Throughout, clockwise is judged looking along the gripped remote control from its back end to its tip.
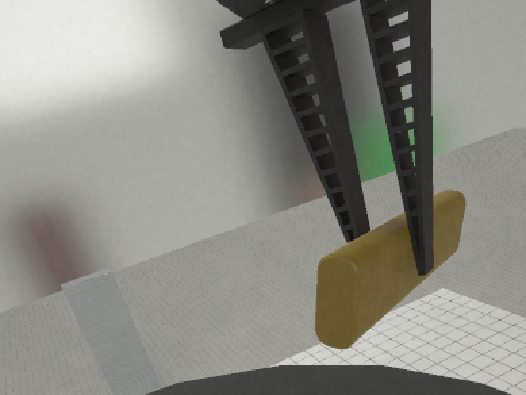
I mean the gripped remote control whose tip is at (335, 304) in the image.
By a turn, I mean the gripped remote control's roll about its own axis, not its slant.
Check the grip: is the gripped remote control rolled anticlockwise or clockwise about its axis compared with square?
Anticlockwise
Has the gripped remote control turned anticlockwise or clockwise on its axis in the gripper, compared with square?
Anticlockwise
